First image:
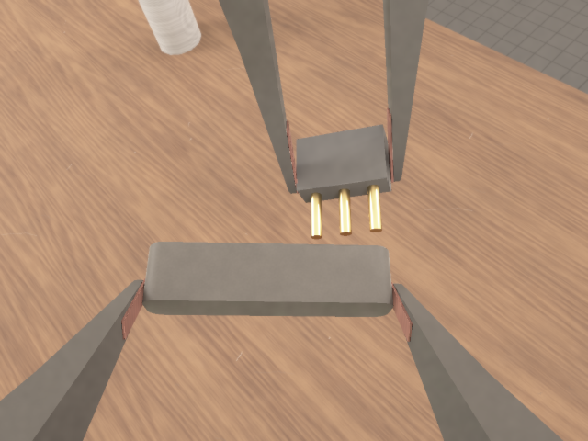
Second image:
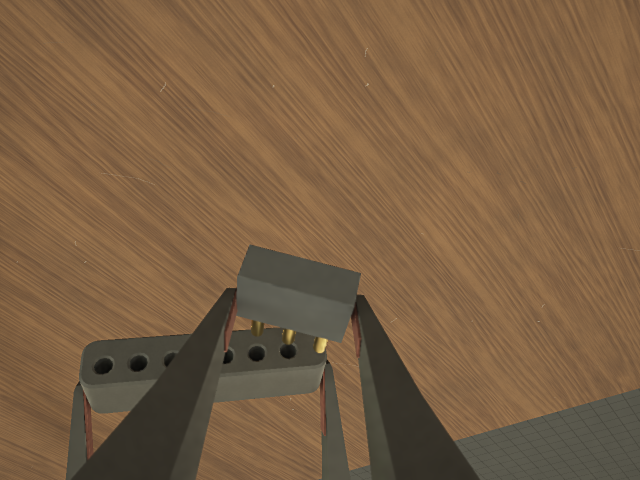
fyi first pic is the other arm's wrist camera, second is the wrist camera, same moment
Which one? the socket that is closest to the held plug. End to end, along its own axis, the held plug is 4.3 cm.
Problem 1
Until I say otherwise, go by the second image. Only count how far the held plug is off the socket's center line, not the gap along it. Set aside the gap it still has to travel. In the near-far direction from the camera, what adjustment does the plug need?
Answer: Move it nearer the camera.

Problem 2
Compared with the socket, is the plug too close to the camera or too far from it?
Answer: Too far

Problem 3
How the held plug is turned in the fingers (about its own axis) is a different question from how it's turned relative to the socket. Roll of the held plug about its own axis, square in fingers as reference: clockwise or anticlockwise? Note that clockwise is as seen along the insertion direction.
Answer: Clockwise

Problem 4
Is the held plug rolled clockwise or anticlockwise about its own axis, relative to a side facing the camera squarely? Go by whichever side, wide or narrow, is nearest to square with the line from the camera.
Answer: Clockwise

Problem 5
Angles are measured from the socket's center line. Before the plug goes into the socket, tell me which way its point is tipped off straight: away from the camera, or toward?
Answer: Away

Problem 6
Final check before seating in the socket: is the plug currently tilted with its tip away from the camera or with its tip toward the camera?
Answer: It is tilted with its tip 3° away from the camera.

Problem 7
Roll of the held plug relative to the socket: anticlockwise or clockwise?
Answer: Clockwise
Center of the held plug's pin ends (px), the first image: (345, 233)
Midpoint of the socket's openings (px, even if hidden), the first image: (317, 251)
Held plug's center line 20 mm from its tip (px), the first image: (344, 188)
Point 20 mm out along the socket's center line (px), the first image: (316, 205)
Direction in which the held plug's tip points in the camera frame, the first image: [0.00, 0.92, -0.39]
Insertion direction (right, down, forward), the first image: [0.00, 0.90, -0.44]
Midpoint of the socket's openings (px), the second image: (256, 352)
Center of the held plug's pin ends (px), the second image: (288, 338)
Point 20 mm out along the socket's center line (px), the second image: (259, 324)
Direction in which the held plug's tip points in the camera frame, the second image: [-0.14, 0.61, 0.78]
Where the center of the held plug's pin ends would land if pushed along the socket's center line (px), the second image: (286, 349)
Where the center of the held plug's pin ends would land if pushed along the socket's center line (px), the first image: (346, 252)
